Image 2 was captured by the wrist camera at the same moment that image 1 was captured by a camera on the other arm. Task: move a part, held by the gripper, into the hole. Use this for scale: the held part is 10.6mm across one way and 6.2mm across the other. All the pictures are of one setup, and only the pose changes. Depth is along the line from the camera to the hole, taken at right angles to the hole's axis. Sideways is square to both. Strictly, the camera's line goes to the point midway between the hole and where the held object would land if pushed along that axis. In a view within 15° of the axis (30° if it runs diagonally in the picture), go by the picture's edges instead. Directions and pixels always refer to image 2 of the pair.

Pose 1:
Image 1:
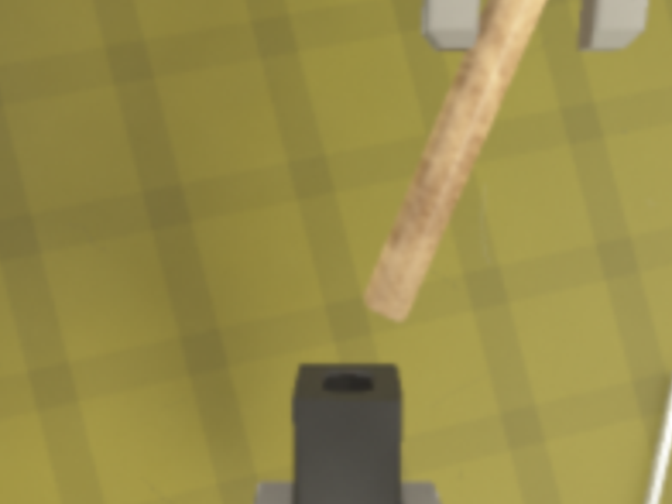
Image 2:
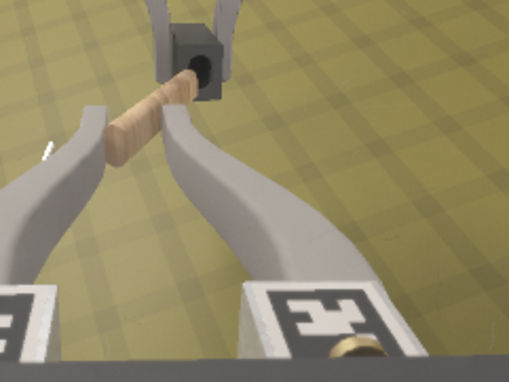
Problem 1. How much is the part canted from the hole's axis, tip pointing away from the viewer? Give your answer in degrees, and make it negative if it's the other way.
+11
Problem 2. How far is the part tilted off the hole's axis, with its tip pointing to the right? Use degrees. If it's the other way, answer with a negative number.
+19
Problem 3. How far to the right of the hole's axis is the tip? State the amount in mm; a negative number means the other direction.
-5.4

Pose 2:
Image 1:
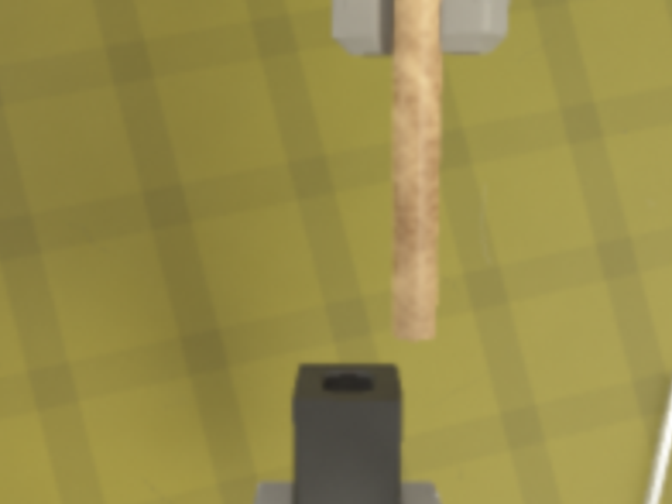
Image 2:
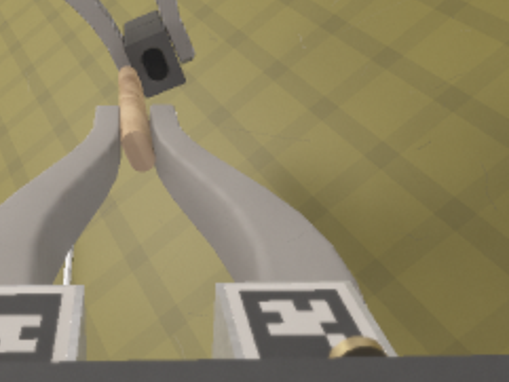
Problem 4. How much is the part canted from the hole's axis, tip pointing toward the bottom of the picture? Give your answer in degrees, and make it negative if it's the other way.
+1
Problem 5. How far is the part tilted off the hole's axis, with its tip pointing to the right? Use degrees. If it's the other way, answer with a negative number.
-1
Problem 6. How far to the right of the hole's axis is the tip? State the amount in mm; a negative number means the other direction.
-8.9
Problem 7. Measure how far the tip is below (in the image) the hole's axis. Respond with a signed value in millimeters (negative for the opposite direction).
+3.6

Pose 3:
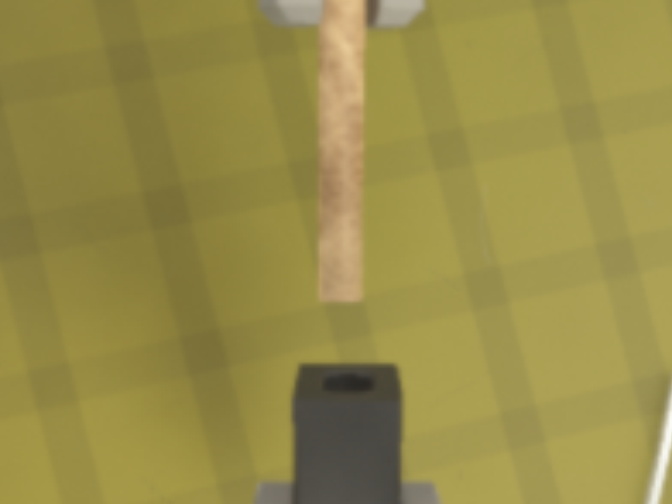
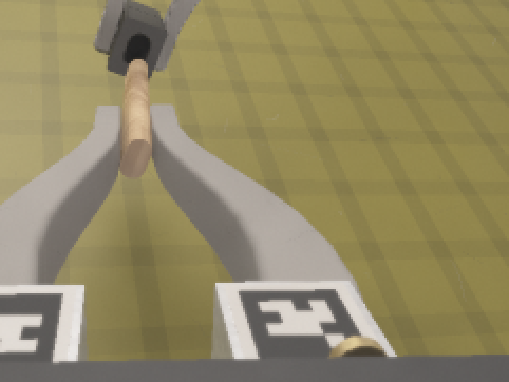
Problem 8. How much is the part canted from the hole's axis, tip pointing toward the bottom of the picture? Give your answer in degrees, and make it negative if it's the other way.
-3
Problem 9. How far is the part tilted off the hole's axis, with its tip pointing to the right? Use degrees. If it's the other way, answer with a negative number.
+1
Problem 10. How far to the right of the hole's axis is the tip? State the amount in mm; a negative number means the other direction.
-0.6
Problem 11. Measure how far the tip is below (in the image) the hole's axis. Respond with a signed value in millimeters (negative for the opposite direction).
+5.2

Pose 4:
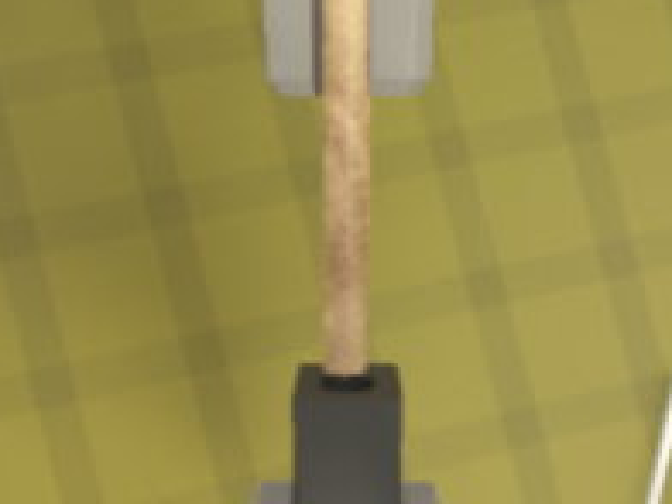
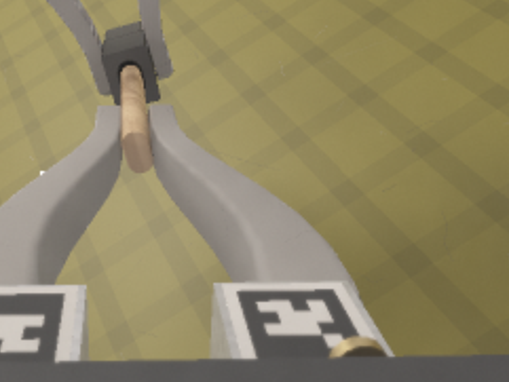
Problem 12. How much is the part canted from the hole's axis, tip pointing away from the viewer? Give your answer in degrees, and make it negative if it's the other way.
0
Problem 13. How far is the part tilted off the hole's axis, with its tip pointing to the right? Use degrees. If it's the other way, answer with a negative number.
0
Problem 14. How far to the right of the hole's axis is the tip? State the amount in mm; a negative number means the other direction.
+0.4
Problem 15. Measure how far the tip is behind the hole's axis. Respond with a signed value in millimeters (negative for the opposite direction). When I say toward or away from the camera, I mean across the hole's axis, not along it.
-0.1

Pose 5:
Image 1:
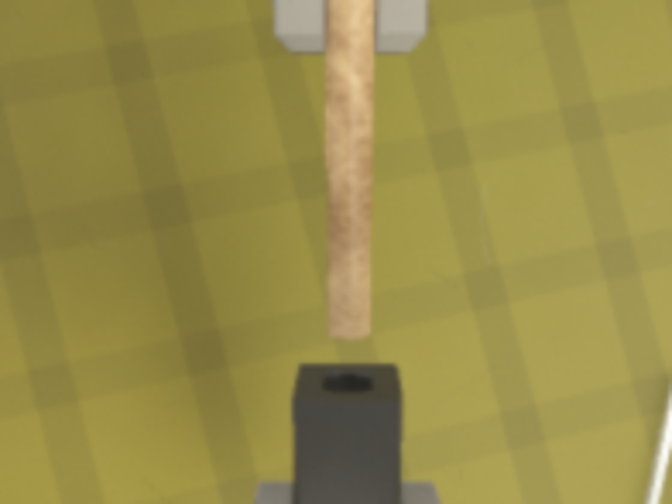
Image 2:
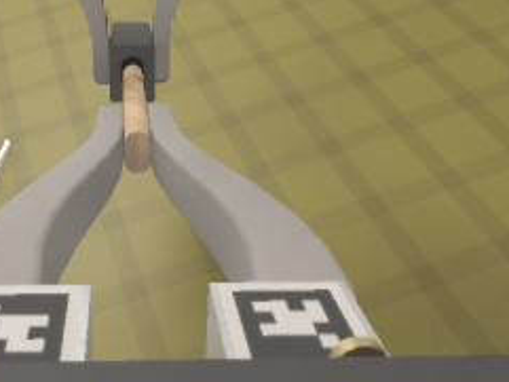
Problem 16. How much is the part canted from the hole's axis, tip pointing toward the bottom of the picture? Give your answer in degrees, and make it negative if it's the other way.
0
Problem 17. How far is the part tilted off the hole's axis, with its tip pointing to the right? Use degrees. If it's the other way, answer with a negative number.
0
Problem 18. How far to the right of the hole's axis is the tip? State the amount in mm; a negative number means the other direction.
0.0
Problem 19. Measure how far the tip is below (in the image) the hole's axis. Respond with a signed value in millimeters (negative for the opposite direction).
0.0
